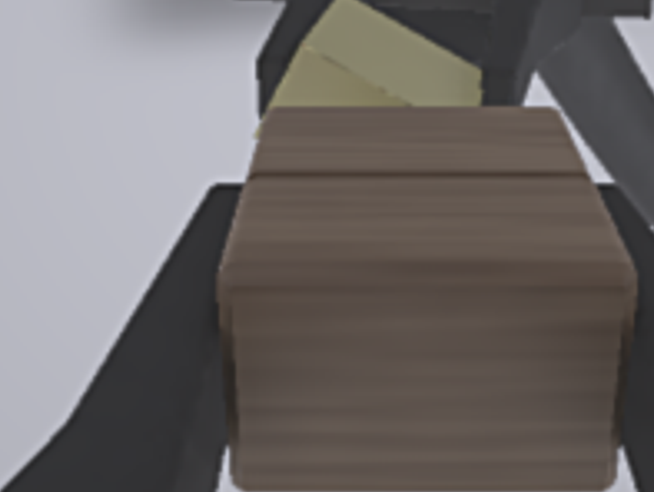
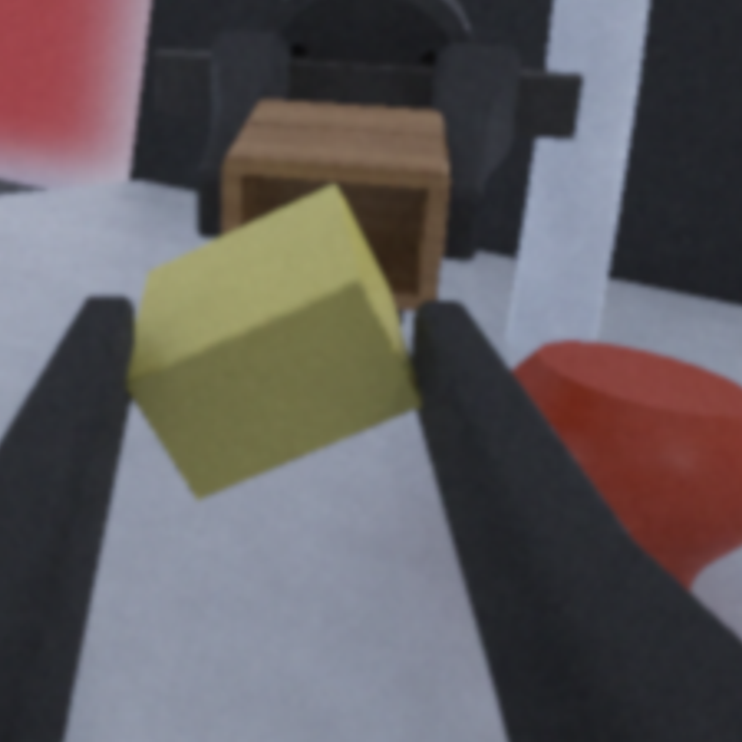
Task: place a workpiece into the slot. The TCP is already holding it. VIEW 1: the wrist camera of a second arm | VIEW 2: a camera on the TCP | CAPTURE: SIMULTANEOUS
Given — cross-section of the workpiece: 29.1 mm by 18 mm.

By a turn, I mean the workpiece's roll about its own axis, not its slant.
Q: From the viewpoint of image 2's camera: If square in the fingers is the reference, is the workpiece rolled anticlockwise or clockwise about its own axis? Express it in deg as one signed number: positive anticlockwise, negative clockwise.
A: 27.8
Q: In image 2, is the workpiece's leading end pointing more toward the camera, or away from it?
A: away
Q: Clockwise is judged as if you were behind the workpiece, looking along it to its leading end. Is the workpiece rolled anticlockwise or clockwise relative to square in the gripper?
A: anticlockwise
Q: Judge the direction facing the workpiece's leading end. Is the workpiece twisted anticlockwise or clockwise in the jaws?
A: clockwise
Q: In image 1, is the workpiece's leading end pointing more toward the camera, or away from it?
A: toward
